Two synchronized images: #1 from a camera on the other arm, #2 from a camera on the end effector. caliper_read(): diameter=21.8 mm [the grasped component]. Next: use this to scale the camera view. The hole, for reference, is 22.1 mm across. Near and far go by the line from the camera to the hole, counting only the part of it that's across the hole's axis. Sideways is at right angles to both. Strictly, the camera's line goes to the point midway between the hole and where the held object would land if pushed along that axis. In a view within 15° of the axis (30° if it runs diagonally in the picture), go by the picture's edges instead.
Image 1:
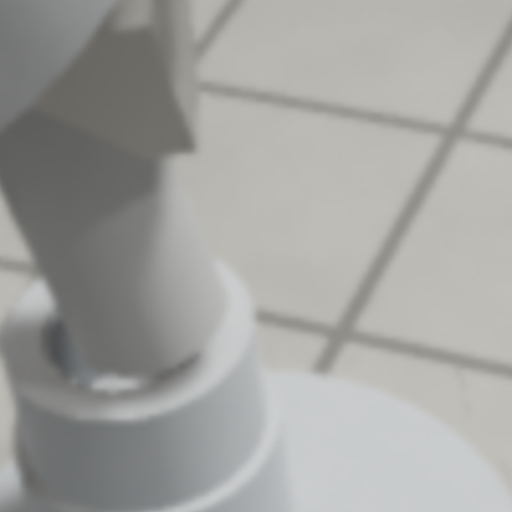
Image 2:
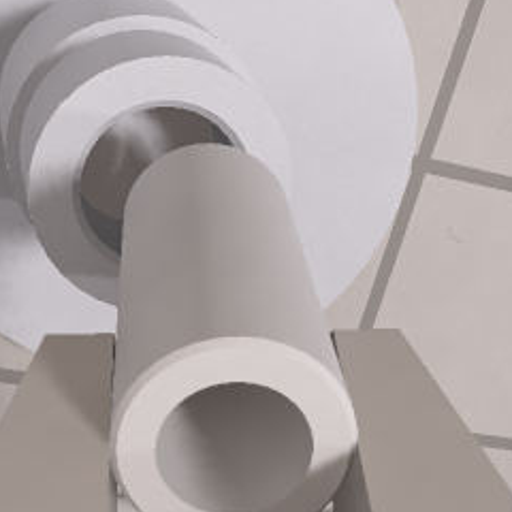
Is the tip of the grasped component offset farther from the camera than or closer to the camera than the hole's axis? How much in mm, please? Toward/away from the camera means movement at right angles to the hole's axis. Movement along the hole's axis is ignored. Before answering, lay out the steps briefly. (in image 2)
Image 2: leading end at (207, 223), hole at (163, 190)
Image 1: leading end at (150, 318), hole at (126, 328)
Let g be the gap along the axis, d the offset away from image 2's camera, and s the offset to the right in image 2
s ≈ 2.6 mm
In image 2 it looks 6.5 mm out along the axis: 0.35 g + 0.94 d - 0.02 s = 6.5
In image 1 it looks 0.6 mm out along the axis: 0.73 g - 0.67 d + 0.13 s = 0.6
Solving: g = 5.0 mm, d = 5.1 mm
=> Farther, 5.1 mm
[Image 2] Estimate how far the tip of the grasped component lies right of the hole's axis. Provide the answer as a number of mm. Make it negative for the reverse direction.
2.6
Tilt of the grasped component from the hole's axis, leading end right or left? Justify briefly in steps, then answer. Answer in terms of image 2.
Leading end at (207, 223)
50 mm back along its center line: (232, 433)
If it were straight, that would be at (324, 410)
The difference has a component of 90.8 px left
At about 11.16 px/mm, that's 90.8 / 11.16 = 8.1 mm
Its rear end leans asin(8.1 / 50) = 9° that way, so its leading end points right
=> Right
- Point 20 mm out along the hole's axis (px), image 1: (104, 221)
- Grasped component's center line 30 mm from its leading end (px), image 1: (79, 158)
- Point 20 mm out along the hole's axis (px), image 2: (194, 243)
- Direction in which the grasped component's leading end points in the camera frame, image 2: [-0.07, -0.42, 0.90]
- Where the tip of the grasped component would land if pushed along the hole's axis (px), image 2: (199, 210)
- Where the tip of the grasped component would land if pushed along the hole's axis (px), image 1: (155, 345)
